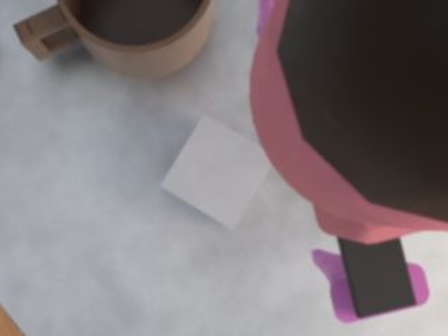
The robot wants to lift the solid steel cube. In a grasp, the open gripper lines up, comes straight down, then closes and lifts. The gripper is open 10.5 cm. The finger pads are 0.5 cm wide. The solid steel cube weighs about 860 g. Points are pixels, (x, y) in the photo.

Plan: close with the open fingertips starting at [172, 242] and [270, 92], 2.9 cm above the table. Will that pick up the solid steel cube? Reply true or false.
true
